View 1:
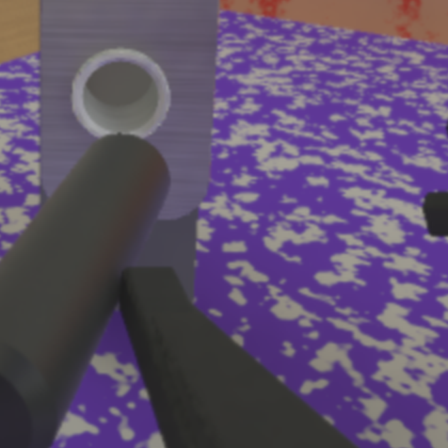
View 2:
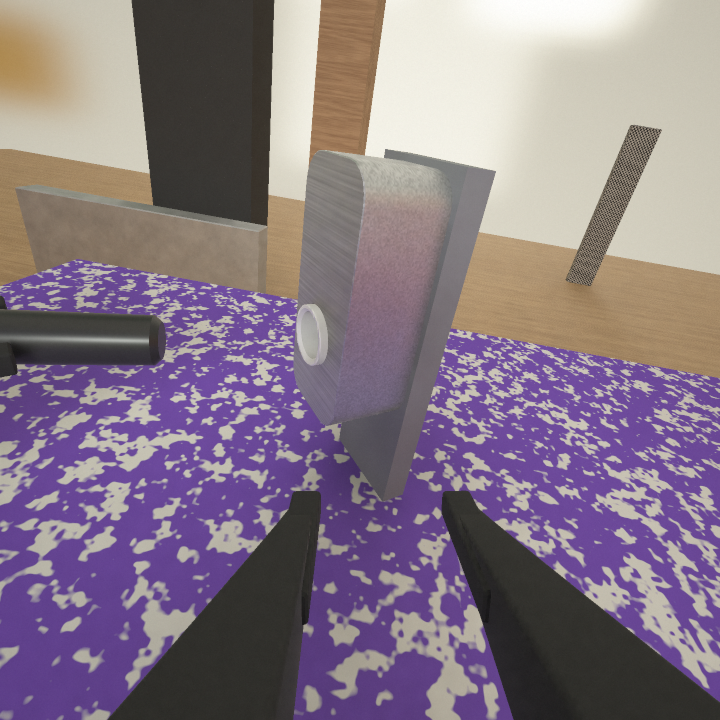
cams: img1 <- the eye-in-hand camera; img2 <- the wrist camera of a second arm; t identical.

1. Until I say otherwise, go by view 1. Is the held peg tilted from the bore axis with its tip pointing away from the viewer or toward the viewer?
away

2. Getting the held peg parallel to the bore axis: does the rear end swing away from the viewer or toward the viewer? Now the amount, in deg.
2 deg away

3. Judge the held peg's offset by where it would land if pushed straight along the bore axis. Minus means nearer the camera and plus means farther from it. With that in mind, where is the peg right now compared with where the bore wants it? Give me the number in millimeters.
-3.6 mm

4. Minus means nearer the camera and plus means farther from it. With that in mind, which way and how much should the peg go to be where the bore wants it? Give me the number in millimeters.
+3.6 mm

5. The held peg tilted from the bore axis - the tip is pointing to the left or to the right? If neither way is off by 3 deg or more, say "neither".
right

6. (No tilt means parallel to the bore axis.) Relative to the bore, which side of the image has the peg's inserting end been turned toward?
Right

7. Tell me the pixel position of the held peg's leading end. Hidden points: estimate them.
[127, 171]

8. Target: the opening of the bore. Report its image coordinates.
[120, 98]

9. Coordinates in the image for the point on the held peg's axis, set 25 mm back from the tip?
[87, 235]

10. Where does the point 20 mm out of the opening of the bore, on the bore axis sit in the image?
[123, 129]

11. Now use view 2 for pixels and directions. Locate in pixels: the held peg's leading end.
[162, 340]

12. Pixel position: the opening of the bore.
[307, 335]

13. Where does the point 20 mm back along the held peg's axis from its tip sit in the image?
[89, 338]

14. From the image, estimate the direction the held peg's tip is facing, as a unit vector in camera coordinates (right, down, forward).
[0.96, 0.01, 0.27]

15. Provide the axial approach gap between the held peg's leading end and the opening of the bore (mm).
49.4

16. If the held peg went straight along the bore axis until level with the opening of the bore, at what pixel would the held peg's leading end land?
[307, 326]

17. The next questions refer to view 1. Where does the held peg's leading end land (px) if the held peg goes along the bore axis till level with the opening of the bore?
[119, 84]

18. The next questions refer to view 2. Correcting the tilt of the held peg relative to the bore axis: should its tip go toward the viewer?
no
